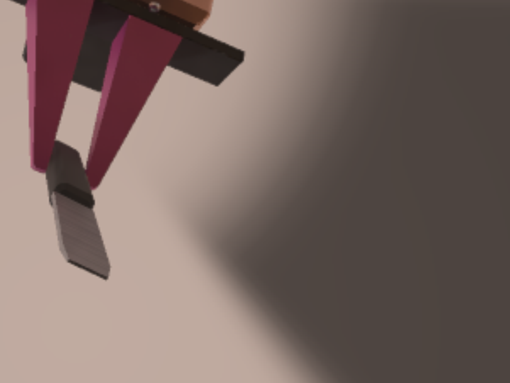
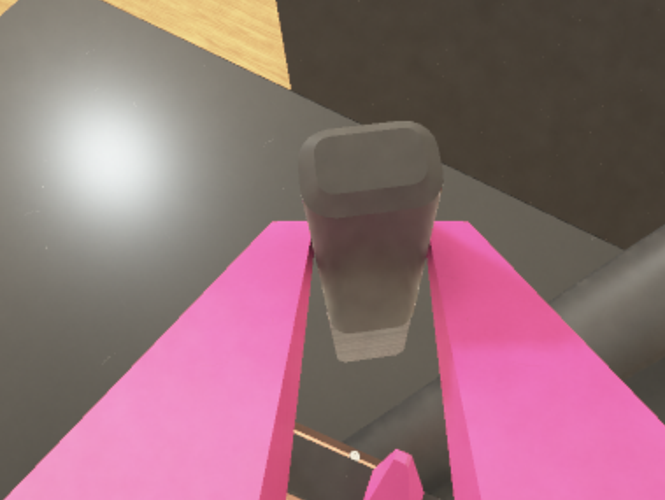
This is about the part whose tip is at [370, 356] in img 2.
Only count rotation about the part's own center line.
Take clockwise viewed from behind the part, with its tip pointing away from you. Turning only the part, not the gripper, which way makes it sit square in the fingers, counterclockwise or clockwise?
Clockwise
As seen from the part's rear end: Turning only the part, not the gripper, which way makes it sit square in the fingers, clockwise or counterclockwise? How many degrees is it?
8° clockwise
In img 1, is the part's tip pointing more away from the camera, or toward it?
Toward
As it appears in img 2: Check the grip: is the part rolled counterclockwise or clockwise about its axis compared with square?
Counterclockwise
